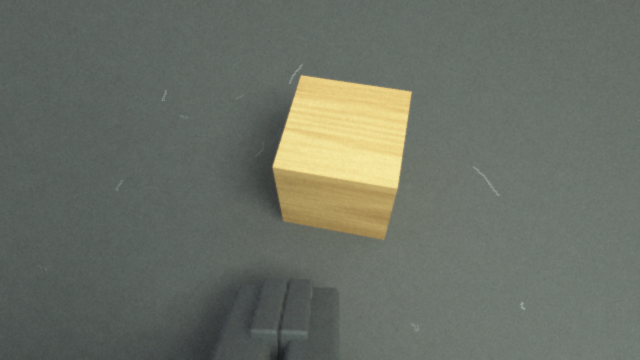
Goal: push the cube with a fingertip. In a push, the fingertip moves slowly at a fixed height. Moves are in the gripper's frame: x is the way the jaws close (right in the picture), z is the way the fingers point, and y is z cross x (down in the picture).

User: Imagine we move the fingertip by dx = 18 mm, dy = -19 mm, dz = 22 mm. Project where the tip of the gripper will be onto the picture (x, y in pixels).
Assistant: [366, 196]

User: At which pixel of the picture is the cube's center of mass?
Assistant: [343, 160]

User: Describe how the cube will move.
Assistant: It slides, and turns counterclockwise by about 20° (seen from above).
